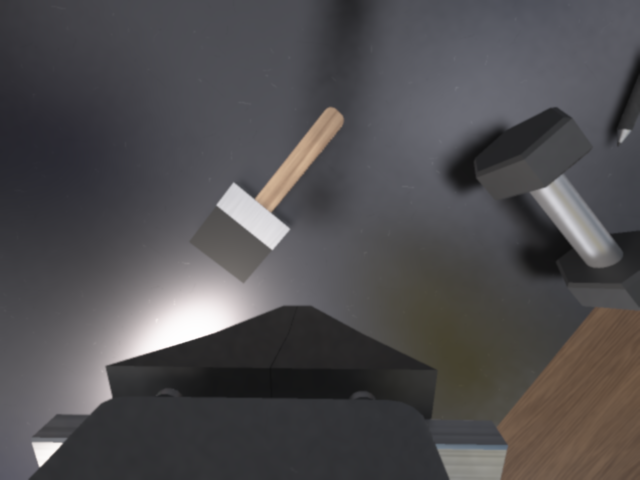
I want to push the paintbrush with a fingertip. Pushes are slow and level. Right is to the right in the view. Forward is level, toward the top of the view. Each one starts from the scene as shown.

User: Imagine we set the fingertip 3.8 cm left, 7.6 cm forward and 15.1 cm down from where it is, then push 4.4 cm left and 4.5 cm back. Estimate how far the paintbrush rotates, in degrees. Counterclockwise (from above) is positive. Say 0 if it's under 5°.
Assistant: 23

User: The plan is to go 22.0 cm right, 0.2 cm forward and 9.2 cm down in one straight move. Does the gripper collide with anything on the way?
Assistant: No.

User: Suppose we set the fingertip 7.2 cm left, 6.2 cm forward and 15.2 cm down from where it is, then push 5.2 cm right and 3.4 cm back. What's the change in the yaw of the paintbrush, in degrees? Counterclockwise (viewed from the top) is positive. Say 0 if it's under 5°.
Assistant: -23
